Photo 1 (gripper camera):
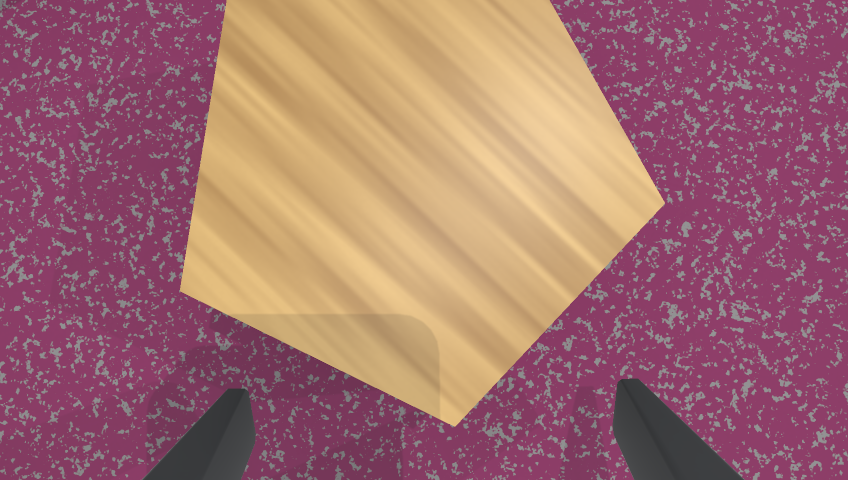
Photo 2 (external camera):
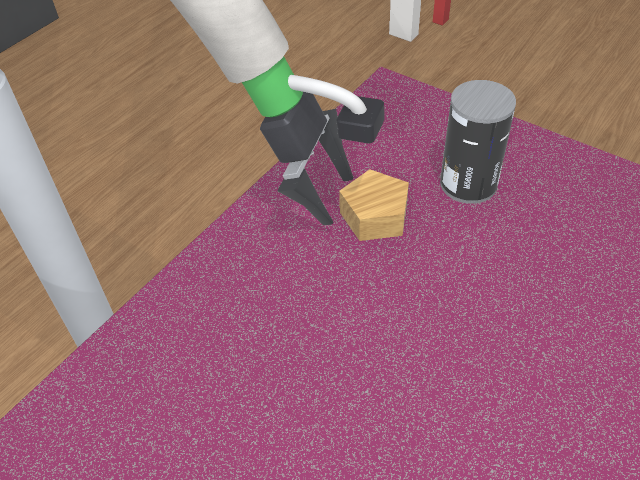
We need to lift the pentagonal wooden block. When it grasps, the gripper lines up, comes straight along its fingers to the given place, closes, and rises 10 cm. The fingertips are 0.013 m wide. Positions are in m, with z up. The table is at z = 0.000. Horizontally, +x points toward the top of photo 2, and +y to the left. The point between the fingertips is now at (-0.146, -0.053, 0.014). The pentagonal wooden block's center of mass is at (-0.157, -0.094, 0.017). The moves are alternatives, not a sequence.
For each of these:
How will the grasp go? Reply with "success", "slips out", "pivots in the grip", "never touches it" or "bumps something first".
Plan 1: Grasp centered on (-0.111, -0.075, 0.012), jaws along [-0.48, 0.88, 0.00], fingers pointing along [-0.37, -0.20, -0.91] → never touches it
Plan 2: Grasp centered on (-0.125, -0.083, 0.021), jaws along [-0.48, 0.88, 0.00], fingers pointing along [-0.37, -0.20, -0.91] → slips out
